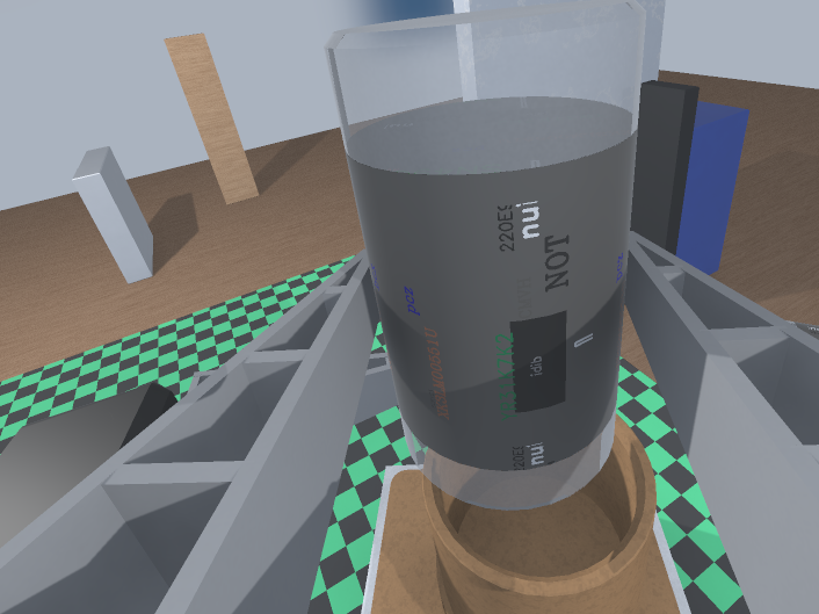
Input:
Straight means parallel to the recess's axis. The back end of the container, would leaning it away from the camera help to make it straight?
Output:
No
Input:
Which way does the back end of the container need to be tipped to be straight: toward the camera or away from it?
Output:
The back end needs to be tipped toward the camera.
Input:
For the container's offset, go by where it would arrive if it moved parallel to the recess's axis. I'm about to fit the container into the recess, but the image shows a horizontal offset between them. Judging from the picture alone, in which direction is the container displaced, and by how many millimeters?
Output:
Left, 7.1 mm.
